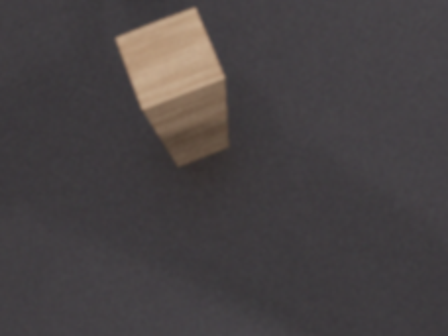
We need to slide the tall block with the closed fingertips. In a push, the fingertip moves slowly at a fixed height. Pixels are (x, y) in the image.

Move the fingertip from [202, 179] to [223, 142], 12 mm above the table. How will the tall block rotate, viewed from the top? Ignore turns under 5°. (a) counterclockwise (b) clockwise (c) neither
a
